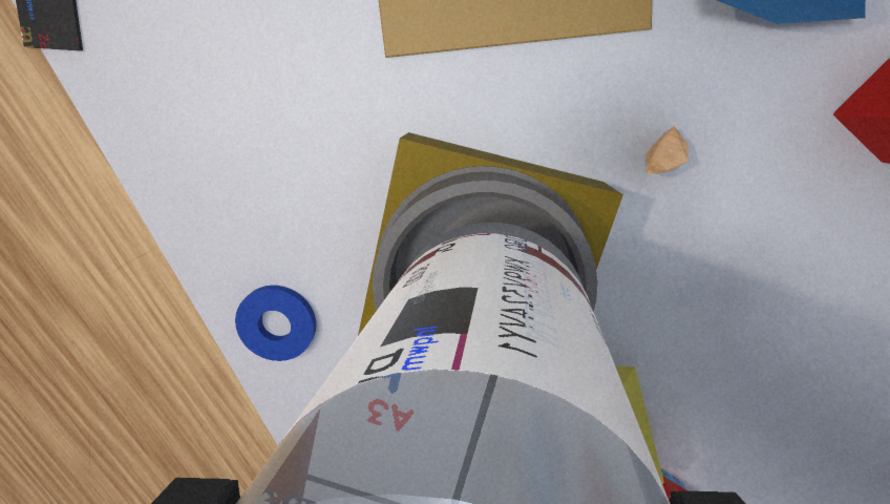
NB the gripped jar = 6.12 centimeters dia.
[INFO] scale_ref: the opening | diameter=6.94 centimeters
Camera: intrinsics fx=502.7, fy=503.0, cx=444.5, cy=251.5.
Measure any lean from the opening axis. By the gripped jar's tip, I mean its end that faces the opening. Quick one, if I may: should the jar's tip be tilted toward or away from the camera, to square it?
Toward
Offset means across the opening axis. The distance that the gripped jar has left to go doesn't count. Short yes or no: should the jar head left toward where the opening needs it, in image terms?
Yes
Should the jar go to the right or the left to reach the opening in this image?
The left
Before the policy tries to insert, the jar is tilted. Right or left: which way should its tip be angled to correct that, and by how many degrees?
Left, 5 degrees
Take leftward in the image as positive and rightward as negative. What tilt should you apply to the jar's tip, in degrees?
5°
